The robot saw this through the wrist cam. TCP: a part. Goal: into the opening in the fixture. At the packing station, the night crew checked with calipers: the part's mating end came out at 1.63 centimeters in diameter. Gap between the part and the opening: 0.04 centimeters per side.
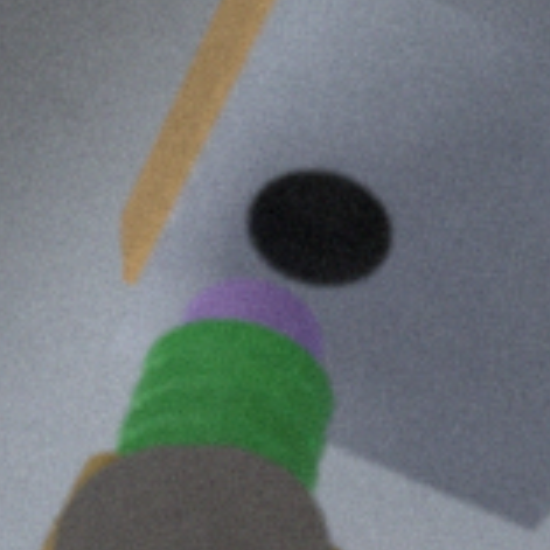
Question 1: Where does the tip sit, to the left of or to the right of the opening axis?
Left

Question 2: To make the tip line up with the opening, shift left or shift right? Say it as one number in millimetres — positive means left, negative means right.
-4.4

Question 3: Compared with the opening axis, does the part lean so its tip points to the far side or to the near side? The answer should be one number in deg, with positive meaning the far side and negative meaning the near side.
0

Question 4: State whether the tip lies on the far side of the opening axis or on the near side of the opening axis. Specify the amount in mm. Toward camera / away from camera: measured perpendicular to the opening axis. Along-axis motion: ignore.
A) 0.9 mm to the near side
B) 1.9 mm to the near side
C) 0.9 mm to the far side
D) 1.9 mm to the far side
D

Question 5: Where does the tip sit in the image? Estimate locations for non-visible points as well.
[253, 331]

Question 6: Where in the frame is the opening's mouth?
[319, 230]

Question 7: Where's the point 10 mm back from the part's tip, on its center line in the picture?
[236, 391]

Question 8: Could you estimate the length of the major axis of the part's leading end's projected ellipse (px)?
135

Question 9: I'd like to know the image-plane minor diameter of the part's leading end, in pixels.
99

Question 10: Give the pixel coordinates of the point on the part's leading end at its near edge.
[266, 281]

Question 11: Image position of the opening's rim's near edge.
[334, 175]

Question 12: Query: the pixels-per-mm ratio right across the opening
8.2

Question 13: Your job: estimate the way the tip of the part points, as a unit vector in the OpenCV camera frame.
[0.22, -0.62, 0.75]

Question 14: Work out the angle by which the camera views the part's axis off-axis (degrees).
43

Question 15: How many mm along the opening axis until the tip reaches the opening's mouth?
18.6 mm

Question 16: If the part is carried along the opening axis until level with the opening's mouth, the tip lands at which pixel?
[281, 232]

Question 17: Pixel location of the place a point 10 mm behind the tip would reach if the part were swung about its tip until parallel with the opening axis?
[236, 391]
